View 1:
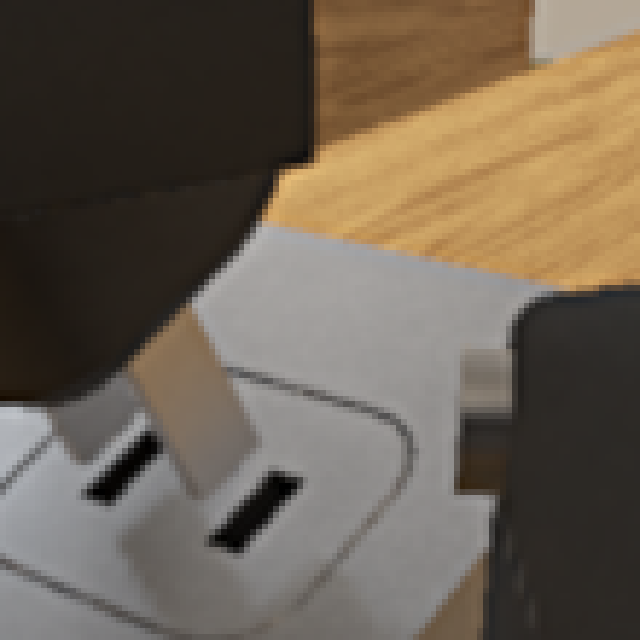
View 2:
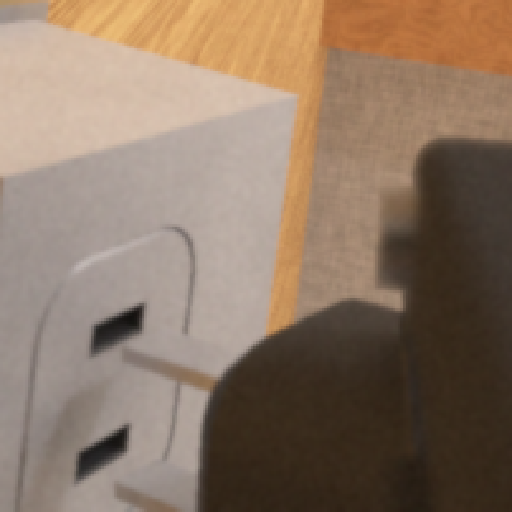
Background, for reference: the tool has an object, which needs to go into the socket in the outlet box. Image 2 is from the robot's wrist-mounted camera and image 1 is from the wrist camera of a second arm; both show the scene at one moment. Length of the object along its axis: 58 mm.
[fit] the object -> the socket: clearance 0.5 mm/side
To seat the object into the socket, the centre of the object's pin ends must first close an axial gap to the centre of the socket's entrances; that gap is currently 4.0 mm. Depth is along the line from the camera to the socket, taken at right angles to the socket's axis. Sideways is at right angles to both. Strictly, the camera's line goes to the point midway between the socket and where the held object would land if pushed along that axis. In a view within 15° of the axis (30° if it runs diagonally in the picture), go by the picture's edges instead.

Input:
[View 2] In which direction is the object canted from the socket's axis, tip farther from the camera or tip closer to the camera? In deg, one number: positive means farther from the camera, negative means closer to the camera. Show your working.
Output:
If it were straight, the object would be seen about 60° from end-on
It's seen about 55° from end-on
Its back end leans 60 - 55 = 5° closer to the camera, so its tip points farther from the camera
So: +5
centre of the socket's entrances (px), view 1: (190, 488)
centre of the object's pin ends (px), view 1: (166, 456)
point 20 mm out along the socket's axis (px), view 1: (101, 272)
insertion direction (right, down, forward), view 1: [0.26, 0.80, 0.54]
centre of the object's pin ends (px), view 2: (136, 409)
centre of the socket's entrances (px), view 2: (110, 391)
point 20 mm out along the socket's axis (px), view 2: (282, 473)
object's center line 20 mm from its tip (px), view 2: (313, 476)
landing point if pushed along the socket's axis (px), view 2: (105, 394)
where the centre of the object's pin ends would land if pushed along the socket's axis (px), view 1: (183, 496)
